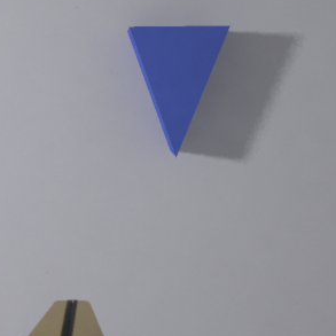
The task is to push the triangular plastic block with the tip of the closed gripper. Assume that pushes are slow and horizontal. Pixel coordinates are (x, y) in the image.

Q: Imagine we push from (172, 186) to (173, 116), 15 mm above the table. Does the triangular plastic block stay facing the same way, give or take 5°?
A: Yes.

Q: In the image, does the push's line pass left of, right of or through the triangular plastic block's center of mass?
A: Through it

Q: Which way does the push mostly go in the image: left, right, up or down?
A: up
